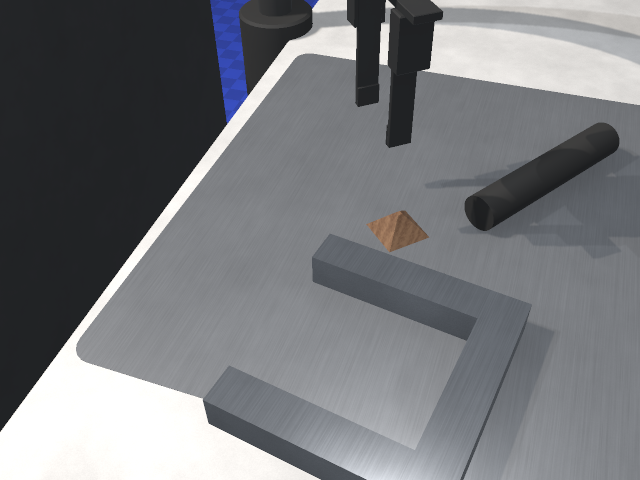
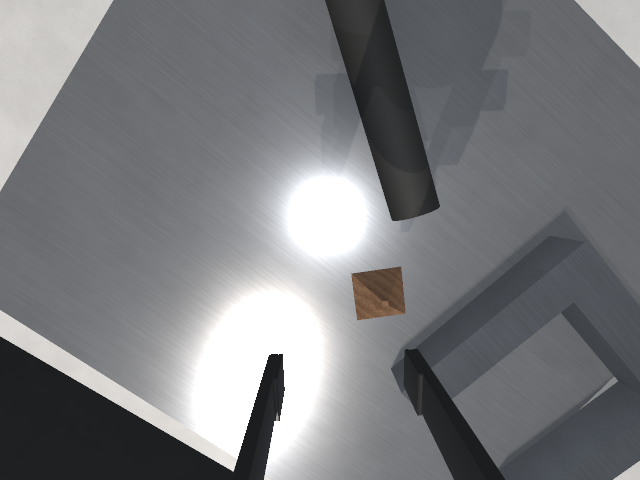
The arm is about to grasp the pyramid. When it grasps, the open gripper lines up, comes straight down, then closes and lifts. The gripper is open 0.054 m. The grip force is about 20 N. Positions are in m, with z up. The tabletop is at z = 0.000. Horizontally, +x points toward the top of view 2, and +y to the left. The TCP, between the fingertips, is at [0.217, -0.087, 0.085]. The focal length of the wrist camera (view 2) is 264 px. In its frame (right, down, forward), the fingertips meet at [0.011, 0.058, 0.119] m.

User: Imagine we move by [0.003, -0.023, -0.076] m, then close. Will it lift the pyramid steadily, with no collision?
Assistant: No.

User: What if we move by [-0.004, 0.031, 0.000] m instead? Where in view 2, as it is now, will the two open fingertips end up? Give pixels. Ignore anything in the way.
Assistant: [215, 381] and [335, 376]

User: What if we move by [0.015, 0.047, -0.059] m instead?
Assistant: [222, 293] and [304, 290]

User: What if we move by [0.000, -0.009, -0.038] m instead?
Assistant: [306, 329] and [397, 326]
